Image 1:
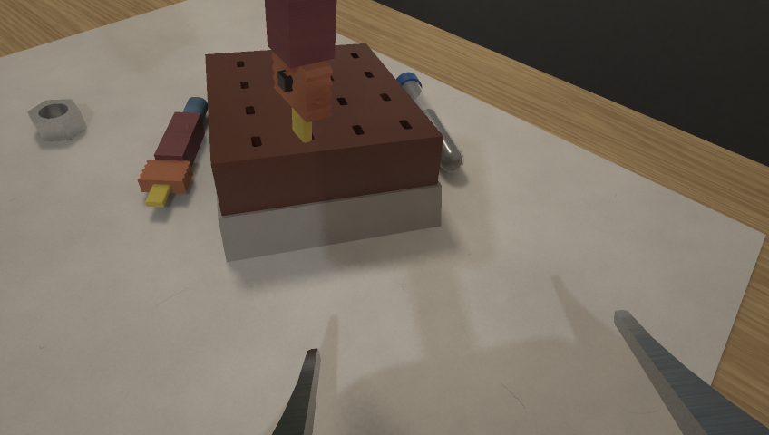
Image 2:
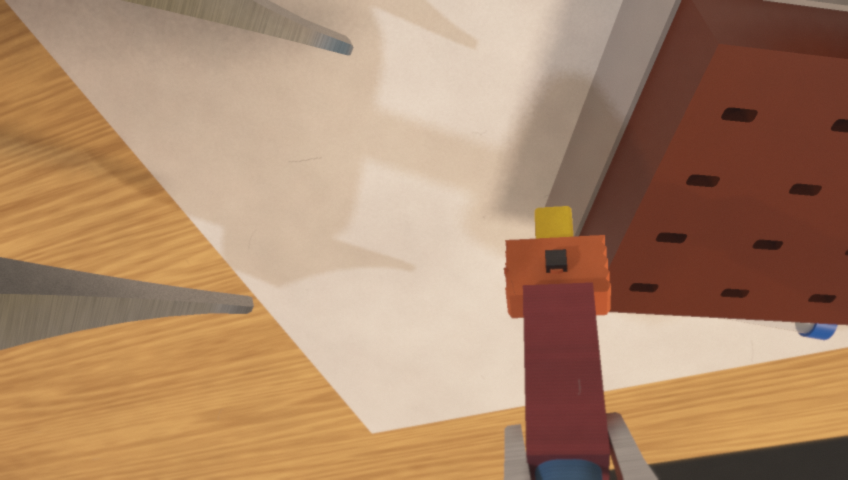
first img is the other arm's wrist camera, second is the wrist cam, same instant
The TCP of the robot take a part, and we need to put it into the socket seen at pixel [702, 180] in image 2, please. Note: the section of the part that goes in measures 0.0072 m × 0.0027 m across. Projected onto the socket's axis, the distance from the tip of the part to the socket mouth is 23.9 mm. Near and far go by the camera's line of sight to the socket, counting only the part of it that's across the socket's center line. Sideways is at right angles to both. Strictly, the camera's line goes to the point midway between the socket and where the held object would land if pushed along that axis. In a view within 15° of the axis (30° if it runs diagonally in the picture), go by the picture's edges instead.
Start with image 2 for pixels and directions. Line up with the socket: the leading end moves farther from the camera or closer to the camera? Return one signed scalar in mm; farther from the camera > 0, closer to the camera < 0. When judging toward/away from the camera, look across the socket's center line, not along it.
32.1

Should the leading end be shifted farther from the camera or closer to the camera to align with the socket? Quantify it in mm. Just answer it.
farther, 32.1 mm

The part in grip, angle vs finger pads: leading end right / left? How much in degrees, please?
right, 7°

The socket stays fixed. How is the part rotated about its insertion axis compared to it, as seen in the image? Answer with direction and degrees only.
counterclockwise 18 degrees

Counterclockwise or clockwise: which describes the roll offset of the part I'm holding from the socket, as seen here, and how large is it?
Counterclockwise, 18°.

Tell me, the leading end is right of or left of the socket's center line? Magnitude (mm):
left, 31.4 mm

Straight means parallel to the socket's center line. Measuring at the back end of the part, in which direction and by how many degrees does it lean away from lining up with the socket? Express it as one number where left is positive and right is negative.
+8°

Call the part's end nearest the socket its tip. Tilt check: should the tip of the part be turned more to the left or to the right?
left
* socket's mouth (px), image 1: (308, 135)
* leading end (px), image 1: (302, 135)
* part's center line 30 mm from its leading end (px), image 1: (300, 27)
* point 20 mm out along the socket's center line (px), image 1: (305, 84)
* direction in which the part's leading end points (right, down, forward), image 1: [-0.10, 0.71, 0.70]
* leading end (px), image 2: (552, 211)
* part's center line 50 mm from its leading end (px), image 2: (566, 436)
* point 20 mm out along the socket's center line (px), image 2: (732, 241)
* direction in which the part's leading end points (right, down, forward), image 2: [0.07, -0.72, 0.69]
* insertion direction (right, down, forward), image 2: [-0.07, -0.71, 0.70]
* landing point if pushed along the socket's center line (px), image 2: (532, 136)
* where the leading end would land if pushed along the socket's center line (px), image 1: (307, 205)
